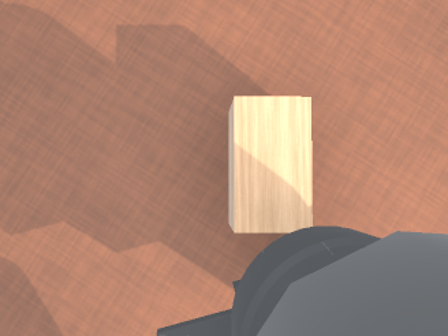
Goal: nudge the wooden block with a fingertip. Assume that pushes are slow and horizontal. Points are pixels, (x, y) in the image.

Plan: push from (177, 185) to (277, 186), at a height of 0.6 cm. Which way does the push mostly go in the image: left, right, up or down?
right

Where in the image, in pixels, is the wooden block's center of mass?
(266, 165)

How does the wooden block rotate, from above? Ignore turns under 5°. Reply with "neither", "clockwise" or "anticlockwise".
anticlockwise
